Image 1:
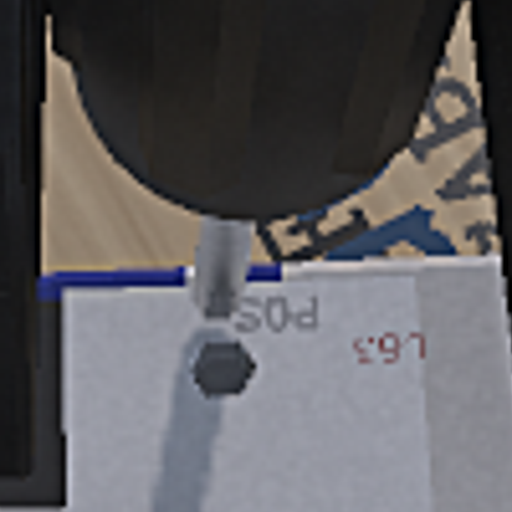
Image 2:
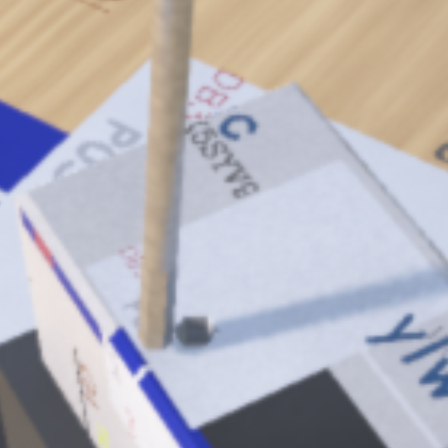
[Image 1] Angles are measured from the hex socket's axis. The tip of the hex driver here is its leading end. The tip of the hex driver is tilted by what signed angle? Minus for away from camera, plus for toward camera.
-8.4°

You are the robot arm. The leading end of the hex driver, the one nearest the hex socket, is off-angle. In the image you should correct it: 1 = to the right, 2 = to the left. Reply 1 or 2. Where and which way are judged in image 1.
1

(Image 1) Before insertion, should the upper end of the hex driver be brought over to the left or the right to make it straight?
left

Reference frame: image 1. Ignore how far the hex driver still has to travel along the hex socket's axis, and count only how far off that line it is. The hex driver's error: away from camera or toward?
Away from the camera.

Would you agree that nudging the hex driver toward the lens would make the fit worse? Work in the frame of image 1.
No

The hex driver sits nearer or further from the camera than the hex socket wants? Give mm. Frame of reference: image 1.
Further, 4 mm.
